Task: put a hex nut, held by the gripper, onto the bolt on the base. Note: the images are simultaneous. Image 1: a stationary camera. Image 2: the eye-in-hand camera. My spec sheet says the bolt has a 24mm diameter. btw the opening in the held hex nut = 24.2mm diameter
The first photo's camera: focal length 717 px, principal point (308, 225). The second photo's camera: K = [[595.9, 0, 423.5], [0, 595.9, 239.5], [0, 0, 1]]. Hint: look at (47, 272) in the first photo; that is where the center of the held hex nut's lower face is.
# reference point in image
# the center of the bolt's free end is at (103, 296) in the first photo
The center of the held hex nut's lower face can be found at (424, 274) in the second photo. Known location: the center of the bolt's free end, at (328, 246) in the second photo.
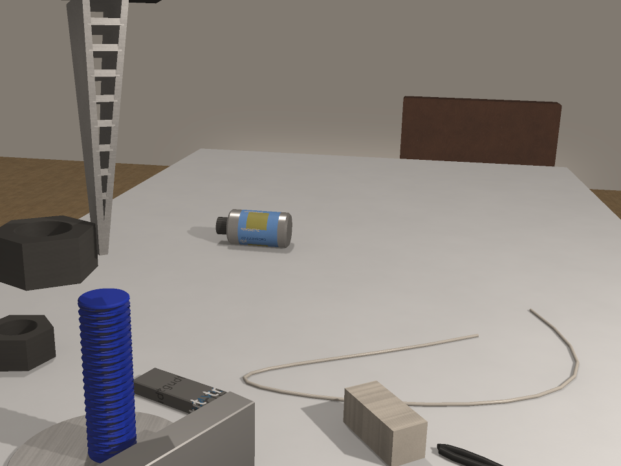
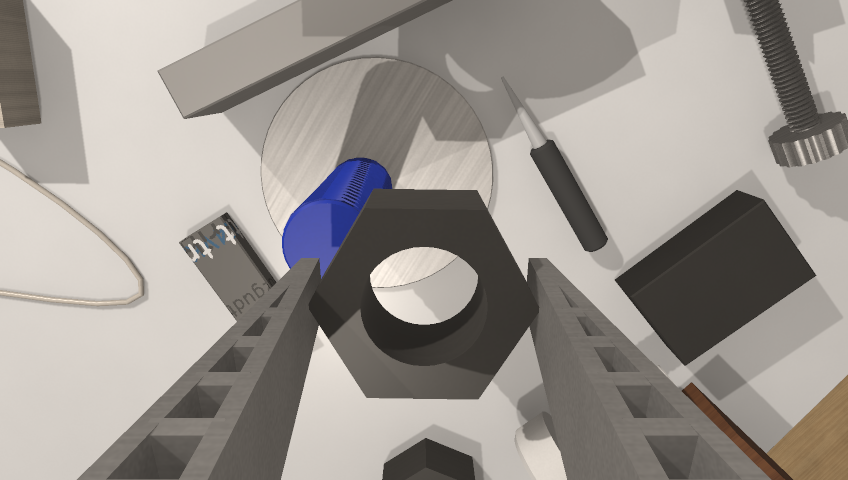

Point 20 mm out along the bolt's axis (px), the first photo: (101, 255)
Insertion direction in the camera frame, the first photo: [-0.03, 0.96, 0.27]
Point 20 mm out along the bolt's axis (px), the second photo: (313, 272)
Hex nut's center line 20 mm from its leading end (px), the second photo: (423, 307)
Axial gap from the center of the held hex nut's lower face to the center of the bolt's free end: 14.3 mm
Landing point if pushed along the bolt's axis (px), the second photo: (424, 255)
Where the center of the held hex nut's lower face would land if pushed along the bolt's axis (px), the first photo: (49, 303)

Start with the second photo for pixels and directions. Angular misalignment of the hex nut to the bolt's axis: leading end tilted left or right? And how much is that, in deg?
Right, 0.1 degrees

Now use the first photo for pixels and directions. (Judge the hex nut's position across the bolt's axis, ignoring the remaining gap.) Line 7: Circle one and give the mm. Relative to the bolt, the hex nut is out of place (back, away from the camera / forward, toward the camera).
Forward, toward the camera, 1.7 mm
